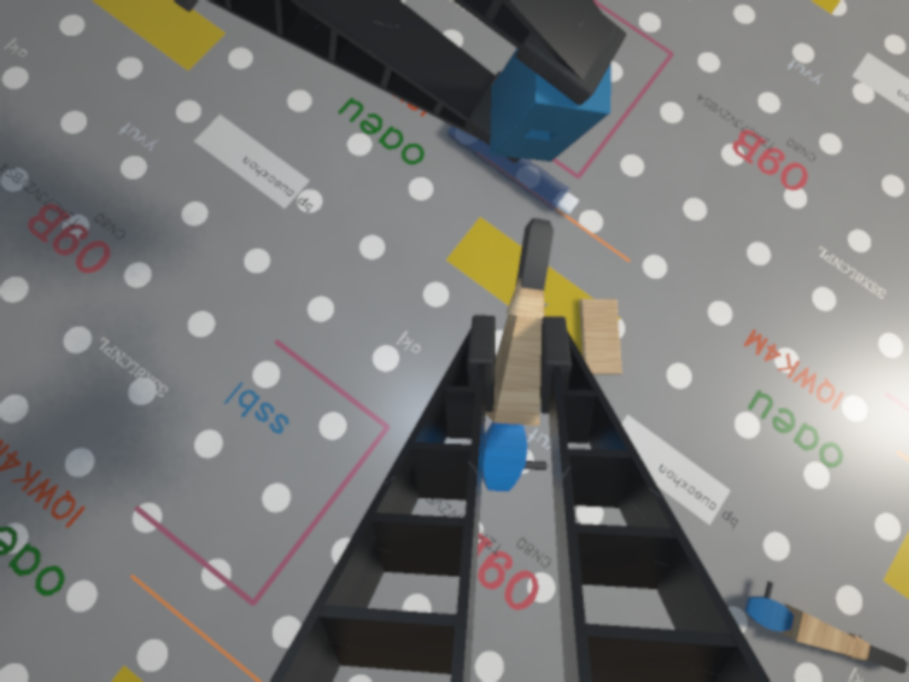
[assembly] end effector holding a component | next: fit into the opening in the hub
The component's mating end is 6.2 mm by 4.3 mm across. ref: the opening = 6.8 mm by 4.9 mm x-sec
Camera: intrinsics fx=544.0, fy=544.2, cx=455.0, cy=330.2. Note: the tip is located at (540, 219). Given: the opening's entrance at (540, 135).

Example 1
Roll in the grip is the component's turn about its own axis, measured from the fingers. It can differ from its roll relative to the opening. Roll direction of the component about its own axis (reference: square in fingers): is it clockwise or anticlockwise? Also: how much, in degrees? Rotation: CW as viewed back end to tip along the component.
clockwise, 20 deg
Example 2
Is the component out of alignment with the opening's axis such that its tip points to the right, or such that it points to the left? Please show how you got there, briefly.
Tip at (540, 219)
50 mm back along its center line: (509, 413)
If it were straight, that would be at (537, 420)
The difference has a component of 28.2 px to the left
At about 3.99 px/mm, that's 28.2 / 3.99 = 7.1 mm
Its back end leans asin(7.1 / 50) = 8° that way, so its tip points to the right
Answer: right
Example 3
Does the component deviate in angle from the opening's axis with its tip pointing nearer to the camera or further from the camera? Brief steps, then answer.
If it were straight, the component would be seen about 75° from end-on
It's seen about 83° from end-on
Its back end leans 83 - 75 = 8° further from the camera, so its tip points nearer to the camera
Answer: nearer
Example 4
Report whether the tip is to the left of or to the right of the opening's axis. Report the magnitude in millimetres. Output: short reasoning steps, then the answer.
Tip at (540, 219), opening at (540, 135)
Gap along the axis ≈ 20.0 mm
Pushed straight in, it lands at (542, 141)
Its miss has a component of 1.5 px to the right
Scale that way ≈ 4.07 px/mm
Offset = 1.5 / 4.07 = 0.4 mm
Answer: right, 0.4 mm
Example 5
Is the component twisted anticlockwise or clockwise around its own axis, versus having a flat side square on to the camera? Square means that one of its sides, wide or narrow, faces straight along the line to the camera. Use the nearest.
clockwise
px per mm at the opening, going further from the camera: 1.7
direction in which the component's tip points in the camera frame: [0.14, -0.98, -0.11]
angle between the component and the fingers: 58 deg
